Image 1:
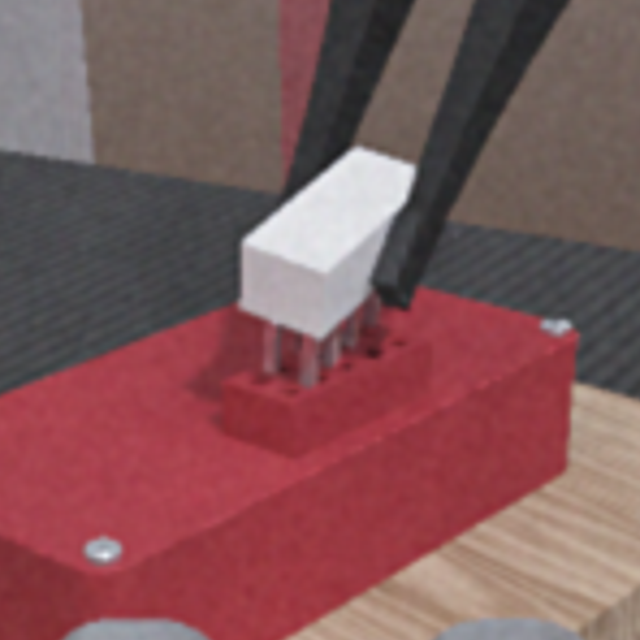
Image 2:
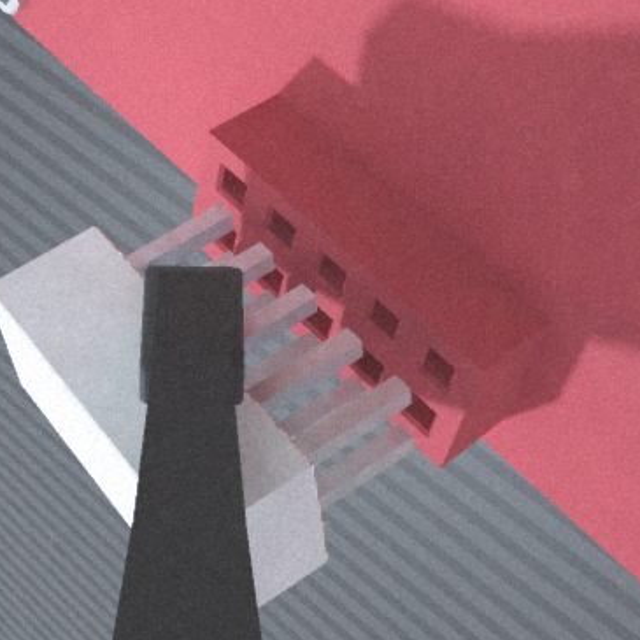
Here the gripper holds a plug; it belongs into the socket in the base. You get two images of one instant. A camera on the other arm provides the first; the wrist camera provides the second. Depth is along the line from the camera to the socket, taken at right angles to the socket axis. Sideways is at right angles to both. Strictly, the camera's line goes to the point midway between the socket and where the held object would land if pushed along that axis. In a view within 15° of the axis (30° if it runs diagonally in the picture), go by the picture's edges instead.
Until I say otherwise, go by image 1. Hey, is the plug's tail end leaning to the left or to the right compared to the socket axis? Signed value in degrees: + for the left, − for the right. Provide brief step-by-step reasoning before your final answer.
Leading end at x=332, y=335
20 mm back along its center line: x=339, y=244
If it were straight, that would be at x=331, y=233
The difference has a component of 7.6 px to the right
At about 5.36 px/mm, that's 7.6 / 5.36 = 1.4 mm
Its tail end leans asin(1.4 / 20) = 4° that way, so its leading end points to the left
Final answer: -4
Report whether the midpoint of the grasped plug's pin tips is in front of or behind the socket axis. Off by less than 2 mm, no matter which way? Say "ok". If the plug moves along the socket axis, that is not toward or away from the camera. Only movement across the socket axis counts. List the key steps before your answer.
Image 1: leading end at x=332, y=335, socket at x=329, y=360
Image 2: leading end at x=313, y=321, socket at x=322, y=298
Let g be the gap along the axis, d the offset away from image 1's camera, and s the offset to the right in image 1
s ≈ 0.6 mm
In image 1 it looks 4.6 mm out along the axis: 0.93 g + 0.36 d = 4.6
In image 2 it looks 2.2 mm out along the axis: 0.83 g - 0.51 d + 0.23 s = 2.2
Solving: g = 4.0 mm, d = 2.5 mm
Final answer: behind
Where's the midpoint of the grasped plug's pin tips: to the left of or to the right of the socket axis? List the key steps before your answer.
Leading end at x=332, y=335, socket at x=329, y=360
Gap along the axis ≈ 4.0 mm
Pushed straight in, it lands at x=332, y=355
Its miss has a component of 3.1 px to the right
Scale that way ≈ 5.14 px/mm
Offset = 3.1 / 5.14 = 0.6 mm
Final answer: right
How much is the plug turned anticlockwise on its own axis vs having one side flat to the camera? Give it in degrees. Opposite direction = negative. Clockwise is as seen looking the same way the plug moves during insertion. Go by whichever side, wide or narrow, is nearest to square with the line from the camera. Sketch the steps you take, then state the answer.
Across its leading end, its midline runs from x=309, y=327 to x=355, y=344
Square to the camera, that would run from x=305, y=334 to x=358, y=337
So it's rolled about 27° clockwise
Final answer: -27
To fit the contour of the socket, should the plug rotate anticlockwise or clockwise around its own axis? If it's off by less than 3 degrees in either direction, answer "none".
clockwise
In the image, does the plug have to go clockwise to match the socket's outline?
Yes.
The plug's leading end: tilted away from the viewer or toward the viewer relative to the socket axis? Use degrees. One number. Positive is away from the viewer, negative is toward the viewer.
+14
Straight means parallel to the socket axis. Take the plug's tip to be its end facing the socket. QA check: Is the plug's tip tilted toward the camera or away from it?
The tip is tilted 14° away from the camera.
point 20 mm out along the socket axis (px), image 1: x=328, y=258
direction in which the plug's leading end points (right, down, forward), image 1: [-0.05, 0.69, 0.72]
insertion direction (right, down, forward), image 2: [0.73, -0.44, 0.53]
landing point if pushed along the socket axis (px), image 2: x=338, y=304
